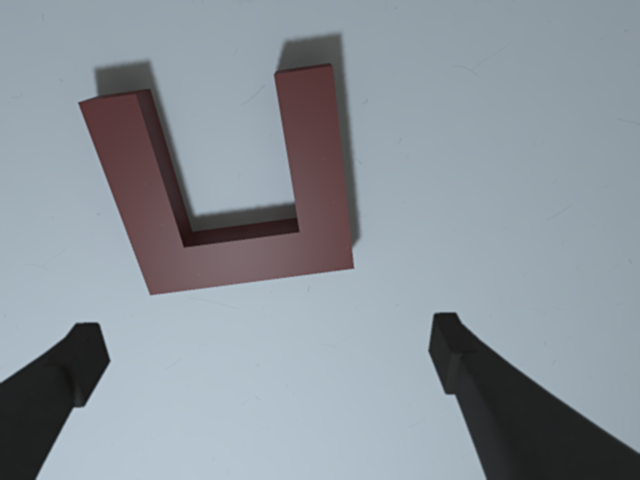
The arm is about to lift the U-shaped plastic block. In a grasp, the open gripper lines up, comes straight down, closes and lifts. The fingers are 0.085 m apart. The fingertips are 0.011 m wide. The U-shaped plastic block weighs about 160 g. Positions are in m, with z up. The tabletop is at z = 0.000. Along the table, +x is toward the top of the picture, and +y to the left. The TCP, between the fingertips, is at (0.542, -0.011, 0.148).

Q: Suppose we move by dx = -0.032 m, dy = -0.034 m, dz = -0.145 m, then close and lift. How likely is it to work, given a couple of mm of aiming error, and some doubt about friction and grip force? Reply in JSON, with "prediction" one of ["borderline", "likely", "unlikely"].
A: {"prediction": "unlikely"}
